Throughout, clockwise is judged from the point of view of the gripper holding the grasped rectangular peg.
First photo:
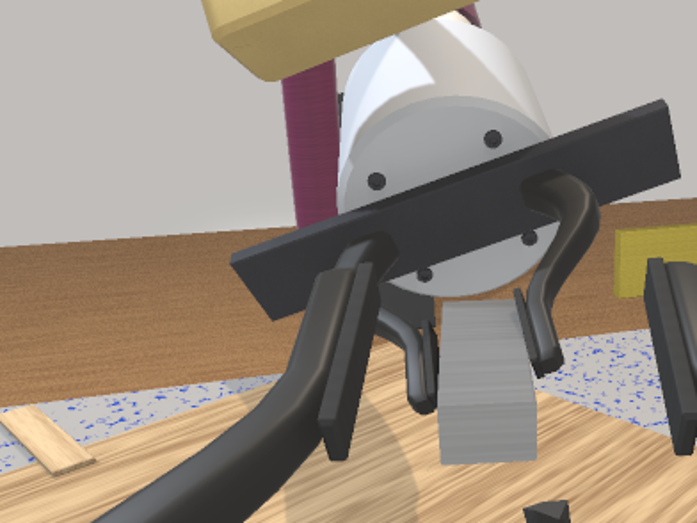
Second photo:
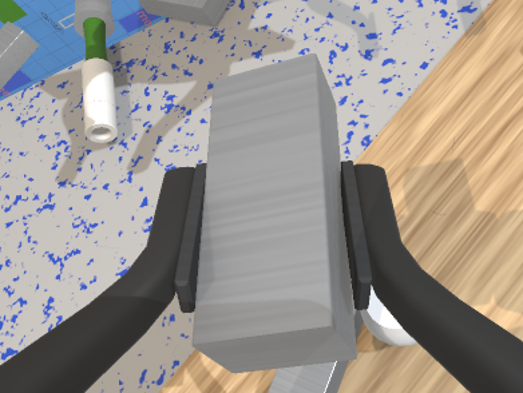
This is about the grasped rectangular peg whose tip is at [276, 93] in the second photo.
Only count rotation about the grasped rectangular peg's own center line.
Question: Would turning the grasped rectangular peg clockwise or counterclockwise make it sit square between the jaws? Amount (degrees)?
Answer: 18.4 degrees clockwise

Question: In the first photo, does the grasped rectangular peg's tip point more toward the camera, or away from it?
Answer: Toward

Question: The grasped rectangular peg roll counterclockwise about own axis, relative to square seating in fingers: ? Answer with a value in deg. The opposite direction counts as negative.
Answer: 18.4
